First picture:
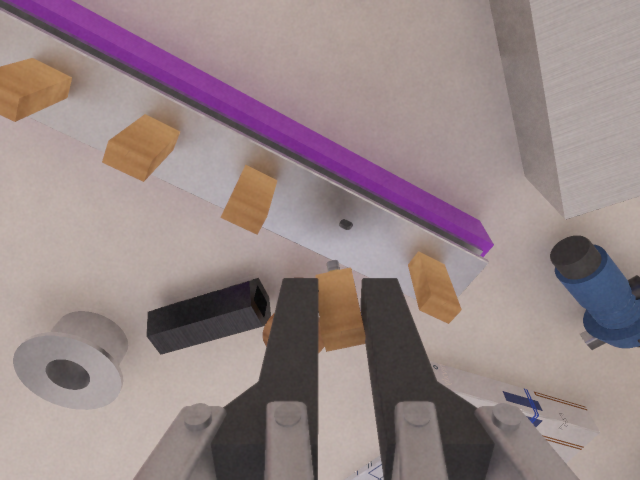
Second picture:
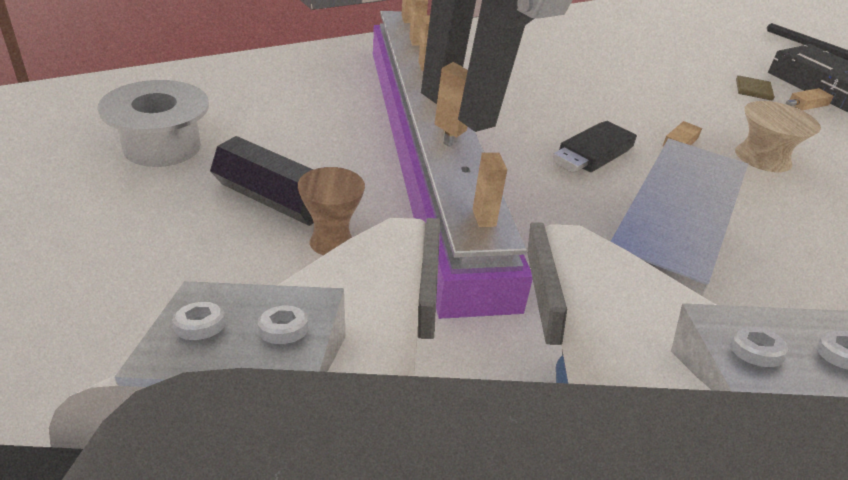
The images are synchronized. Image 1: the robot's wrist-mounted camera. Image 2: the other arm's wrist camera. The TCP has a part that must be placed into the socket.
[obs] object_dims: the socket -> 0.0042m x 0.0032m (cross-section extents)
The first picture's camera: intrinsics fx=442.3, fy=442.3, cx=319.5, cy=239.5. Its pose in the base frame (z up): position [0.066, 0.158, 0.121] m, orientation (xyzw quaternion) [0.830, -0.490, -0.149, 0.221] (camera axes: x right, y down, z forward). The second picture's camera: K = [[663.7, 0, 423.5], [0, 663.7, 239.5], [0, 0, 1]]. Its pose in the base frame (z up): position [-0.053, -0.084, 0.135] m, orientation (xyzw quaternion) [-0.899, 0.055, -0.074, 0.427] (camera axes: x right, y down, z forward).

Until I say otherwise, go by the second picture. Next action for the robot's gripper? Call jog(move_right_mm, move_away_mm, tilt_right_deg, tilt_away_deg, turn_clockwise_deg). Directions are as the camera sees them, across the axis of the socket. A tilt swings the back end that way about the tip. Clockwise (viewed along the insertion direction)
jog(7.8, 2.1, -2, 7, 41)

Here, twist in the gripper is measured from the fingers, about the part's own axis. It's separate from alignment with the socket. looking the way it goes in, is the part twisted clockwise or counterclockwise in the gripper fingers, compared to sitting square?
counterclockwise

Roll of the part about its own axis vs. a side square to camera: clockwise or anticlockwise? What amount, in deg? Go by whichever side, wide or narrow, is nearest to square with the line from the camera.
Can't tell exactly from this view: somewhere between 42.0 deg clockwise and 3.0 deg anticlockwise. I'd look again from closer, or from another side.
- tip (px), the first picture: (332, 263)
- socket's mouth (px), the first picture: (345, 224)
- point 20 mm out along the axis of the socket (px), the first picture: (347, 260)
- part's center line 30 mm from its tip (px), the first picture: (344, 338)
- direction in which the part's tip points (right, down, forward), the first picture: [-0.07, -0.56, 0.82]
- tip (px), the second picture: (448, 143)
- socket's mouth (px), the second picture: (465, 169)
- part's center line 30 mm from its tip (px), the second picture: (459, 71)
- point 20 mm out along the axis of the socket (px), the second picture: (472, 122)
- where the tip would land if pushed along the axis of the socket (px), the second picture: (444, 169)
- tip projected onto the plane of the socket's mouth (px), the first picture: (332, 243)
